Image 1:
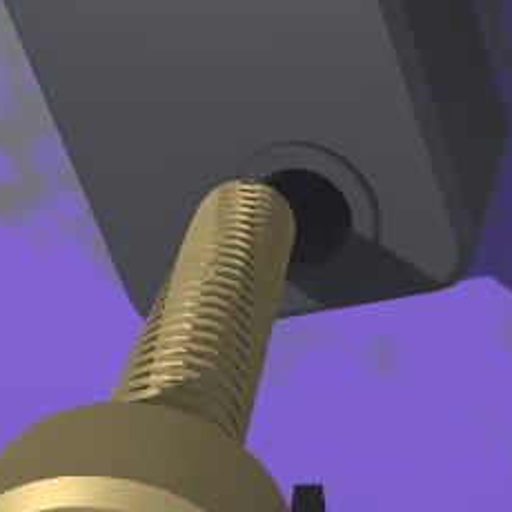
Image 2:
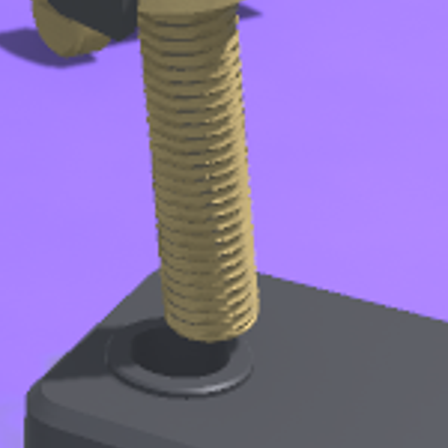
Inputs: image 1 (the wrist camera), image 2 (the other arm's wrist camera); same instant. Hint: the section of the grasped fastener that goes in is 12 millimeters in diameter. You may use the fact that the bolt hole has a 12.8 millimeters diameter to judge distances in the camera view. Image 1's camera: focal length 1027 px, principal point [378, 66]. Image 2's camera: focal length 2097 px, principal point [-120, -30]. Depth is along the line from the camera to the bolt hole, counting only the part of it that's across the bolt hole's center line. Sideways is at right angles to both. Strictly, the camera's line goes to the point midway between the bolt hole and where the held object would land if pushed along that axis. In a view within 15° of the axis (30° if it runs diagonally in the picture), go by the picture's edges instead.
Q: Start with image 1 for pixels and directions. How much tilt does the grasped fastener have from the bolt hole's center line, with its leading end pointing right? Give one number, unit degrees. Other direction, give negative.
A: -8

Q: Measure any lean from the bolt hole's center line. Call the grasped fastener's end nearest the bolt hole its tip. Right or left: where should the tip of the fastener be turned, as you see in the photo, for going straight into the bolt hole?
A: right

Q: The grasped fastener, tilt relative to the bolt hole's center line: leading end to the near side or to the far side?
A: Far side

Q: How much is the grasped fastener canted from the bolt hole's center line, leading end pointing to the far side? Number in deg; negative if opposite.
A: +6
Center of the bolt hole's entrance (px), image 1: [300, 217]
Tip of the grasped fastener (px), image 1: [246, 223]
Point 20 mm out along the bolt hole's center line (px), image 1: [243, 306]
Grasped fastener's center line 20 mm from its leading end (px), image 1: [214, 314]
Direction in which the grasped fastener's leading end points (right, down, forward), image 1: [0.04, -0.30, 0.95]
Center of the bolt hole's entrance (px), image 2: [179, 351]
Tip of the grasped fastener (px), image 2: [211, 314]
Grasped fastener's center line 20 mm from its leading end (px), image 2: [200, 181]
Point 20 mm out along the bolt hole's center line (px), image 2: [185, 206]
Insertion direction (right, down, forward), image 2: [0.01, 0.94, 0.34]
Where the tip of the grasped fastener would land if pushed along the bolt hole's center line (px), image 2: [210, 337]
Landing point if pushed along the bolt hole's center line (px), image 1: [255, 211]

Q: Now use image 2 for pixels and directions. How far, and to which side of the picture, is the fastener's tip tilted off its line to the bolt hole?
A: 6° to the right

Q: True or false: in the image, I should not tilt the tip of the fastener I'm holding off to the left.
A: False
